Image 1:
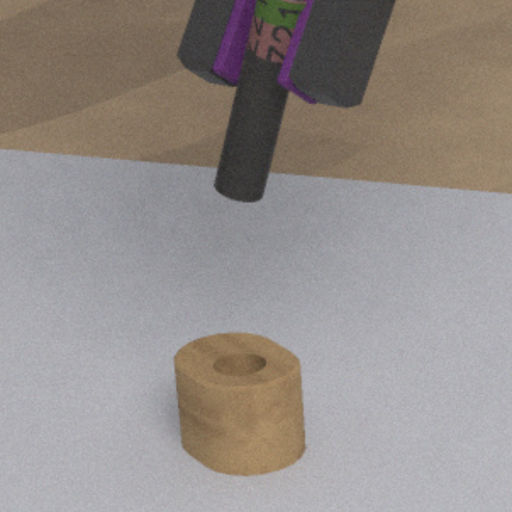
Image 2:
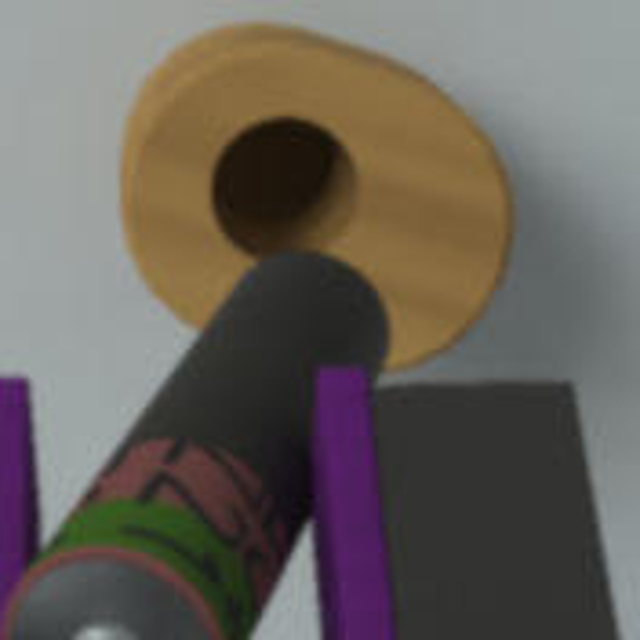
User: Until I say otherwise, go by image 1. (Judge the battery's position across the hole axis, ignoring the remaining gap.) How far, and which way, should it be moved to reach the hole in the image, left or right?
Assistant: 2.5 mm left
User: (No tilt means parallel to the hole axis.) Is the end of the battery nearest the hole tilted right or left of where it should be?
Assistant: left
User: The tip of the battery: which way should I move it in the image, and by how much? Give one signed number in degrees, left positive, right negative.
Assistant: -16°
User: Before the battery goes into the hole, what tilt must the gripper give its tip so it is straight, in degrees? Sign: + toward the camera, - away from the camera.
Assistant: +6°
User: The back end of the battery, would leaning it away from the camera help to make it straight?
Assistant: Yes
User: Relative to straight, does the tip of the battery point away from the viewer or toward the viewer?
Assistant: away
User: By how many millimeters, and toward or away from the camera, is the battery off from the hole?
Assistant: 0.9 mm away from the camera.
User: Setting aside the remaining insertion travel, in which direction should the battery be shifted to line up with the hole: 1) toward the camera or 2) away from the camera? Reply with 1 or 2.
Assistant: 1
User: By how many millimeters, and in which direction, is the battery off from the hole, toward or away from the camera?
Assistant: 0.9 mm away from the camera
